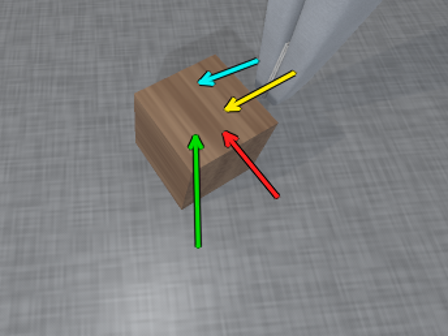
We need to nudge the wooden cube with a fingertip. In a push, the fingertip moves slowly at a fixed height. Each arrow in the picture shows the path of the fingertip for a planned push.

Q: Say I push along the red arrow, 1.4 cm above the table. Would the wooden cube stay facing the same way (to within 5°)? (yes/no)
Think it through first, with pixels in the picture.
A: The push goes from (276, 196) to (225, 133).
In the picture, it goes mostly up.
The center of mass is at (197, 133). Projected to the push's height, it's at (195, 142).
The push's line passes right of the center of mass.
Pushing up, right of the center of mass, turns it counterclockwise.
Answer: no
